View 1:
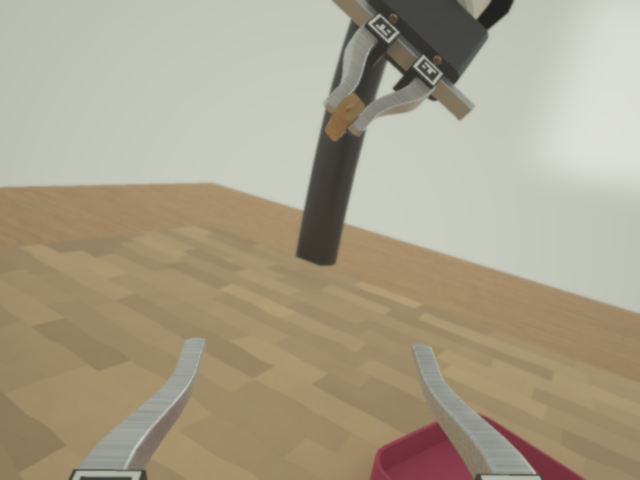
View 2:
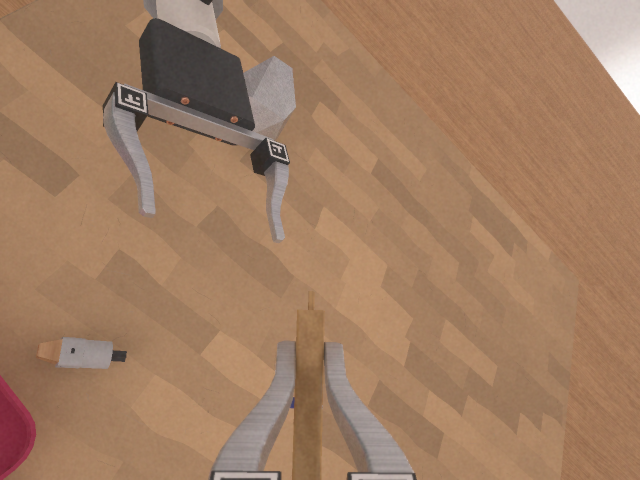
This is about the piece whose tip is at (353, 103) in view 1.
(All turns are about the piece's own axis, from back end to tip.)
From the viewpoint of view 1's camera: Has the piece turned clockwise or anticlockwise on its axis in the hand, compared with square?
clockwise
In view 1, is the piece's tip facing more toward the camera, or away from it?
toward
